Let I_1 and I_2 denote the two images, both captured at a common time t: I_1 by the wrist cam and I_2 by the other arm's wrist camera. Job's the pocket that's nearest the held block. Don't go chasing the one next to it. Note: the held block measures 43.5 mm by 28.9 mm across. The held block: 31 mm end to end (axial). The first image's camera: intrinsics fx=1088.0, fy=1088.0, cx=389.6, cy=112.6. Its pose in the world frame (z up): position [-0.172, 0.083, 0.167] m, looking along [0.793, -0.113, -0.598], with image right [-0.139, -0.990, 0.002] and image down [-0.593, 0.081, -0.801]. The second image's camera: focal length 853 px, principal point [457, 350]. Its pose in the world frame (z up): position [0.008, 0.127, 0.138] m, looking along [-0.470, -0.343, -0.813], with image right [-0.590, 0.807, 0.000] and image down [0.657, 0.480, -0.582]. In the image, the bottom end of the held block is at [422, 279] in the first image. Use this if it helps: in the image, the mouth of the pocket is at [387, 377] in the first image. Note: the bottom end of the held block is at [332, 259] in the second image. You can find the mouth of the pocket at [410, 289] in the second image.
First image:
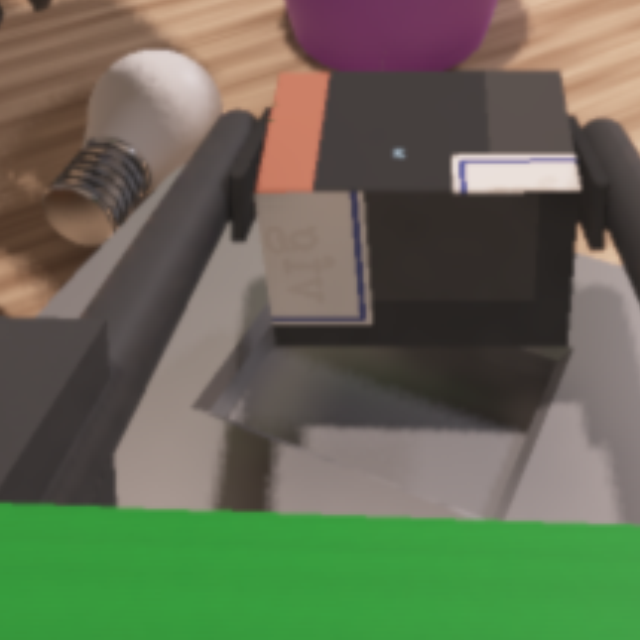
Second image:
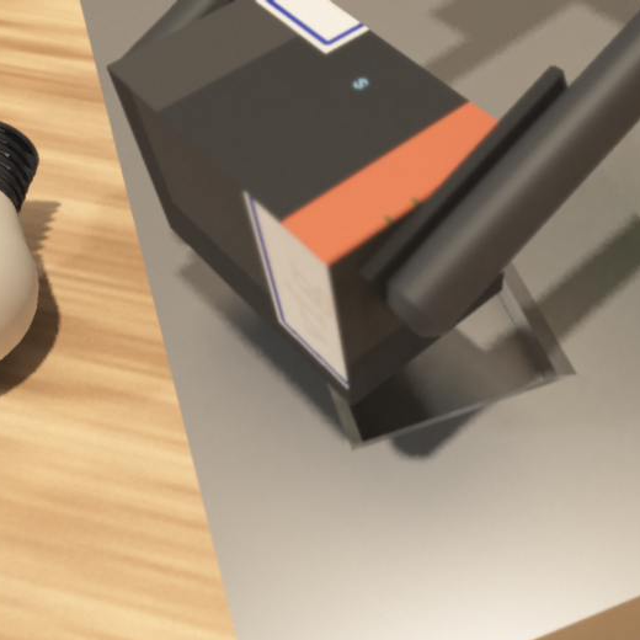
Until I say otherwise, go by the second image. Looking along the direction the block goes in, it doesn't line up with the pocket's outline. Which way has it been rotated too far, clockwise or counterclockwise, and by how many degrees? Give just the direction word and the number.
counterclockwise 22
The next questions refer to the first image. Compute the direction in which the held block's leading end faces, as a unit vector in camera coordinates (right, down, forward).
[0.04, 0.81, 0.58]
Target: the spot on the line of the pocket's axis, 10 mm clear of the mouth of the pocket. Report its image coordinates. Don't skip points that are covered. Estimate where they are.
[387, 334]
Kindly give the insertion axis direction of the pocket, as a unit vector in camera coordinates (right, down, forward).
[0.00, 0.80, 0.60]
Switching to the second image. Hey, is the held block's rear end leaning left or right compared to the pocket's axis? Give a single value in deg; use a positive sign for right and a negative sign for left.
1
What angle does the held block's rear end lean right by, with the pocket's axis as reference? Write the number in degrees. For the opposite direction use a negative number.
1
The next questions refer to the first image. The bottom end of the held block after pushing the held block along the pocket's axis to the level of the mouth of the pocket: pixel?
[420, 328]
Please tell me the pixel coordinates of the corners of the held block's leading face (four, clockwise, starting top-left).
[296, 220], [551, 219], [567, 348], [276, 348]
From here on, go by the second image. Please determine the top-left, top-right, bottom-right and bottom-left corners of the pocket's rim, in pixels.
[279, 220], [449, 173], [559, 368], [361, 435]
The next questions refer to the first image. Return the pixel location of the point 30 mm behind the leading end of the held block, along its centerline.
[417, 129]
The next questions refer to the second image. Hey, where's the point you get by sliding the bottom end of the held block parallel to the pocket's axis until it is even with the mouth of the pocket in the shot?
[341, 306]
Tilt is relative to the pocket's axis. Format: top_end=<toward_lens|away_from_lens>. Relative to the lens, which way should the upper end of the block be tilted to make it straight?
top_end=away_from_lens
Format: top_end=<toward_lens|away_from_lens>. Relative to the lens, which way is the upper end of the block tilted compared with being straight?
top_end=toward_lens
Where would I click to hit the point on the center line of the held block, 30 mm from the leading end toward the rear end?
[306, 101]
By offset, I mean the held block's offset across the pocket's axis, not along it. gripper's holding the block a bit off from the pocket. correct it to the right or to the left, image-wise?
to the right
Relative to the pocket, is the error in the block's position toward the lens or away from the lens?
Toward the lens
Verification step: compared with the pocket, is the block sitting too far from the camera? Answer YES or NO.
NO
